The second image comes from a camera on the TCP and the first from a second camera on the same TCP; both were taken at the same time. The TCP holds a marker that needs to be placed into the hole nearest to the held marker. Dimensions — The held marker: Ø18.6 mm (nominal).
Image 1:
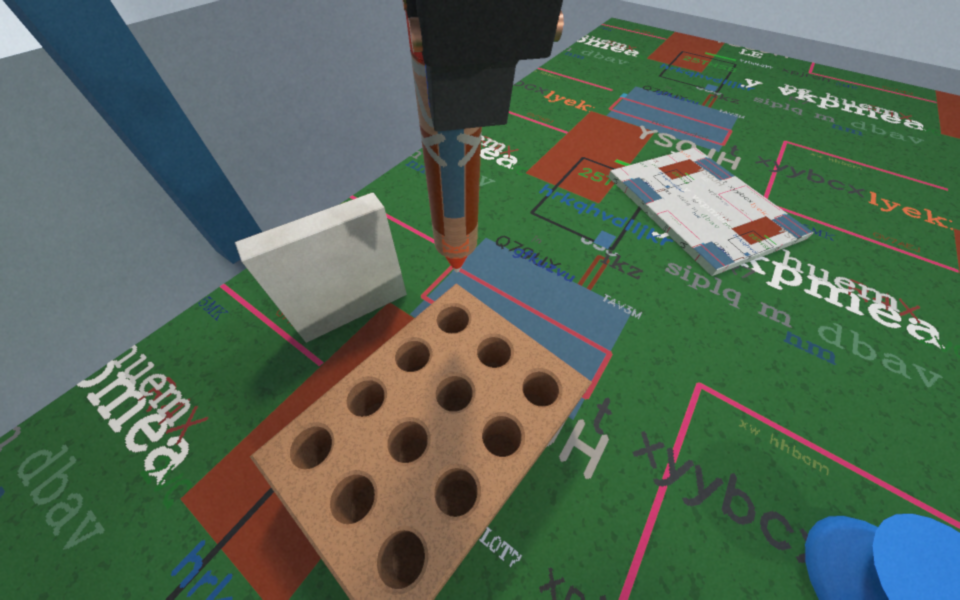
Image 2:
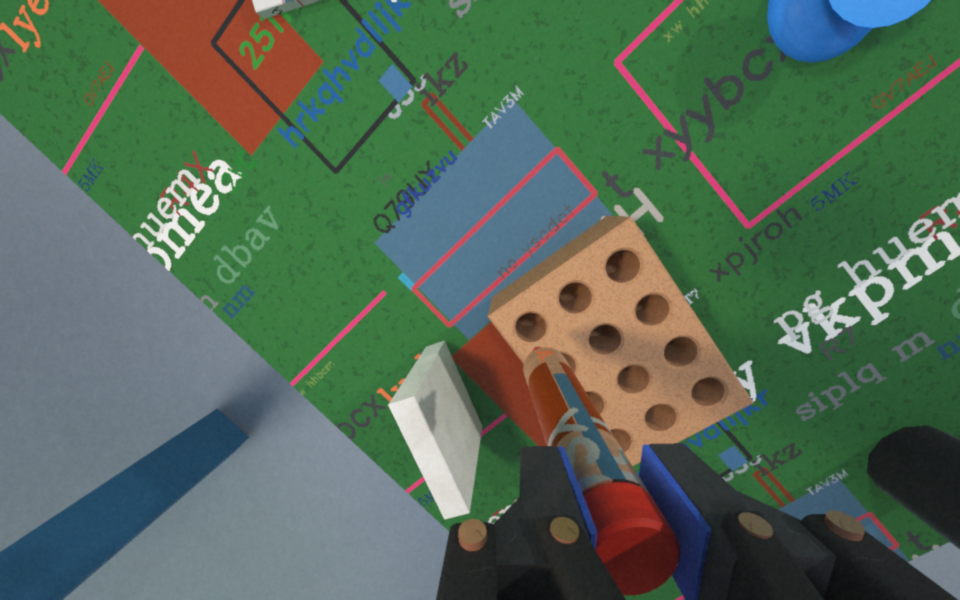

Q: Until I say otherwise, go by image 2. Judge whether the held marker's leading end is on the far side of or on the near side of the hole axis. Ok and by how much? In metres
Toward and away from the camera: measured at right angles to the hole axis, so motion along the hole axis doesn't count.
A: 0.0041 m to the near side

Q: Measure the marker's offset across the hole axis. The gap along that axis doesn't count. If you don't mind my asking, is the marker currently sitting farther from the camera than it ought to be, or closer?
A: closer

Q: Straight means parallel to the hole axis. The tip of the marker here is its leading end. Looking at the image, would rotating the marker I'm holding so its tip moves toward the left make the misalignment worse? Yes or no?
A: Yes

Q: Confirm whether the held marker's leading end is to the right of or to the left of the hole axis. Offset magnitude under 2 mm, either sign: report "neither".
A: neither

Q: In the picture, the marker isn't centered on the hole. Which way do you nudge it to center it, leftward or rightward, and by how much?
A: Leftward, 1.0 mm

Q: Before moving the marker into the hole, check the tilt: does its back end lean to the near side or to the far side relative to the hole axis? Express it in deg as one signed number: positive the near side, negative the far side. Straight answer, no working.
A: -1
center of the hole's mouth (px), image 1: (452, 318)
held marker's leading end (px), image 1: (456, 270)
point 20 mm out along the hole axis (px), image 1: (450, 298)
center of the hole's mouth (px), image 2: (530, 328)
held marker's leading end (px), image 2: (535, 347)
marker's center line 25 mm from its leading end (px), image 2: (546, 369)
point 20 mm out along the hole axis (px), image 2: (532, 339)
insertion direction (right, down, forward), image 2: [0.09, -0.24, 0.97]
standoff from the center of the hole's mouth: 0.0423 m
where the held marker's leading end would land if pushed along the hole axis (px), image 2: (531, 321)
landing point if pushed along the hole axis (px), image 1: (459, 317)
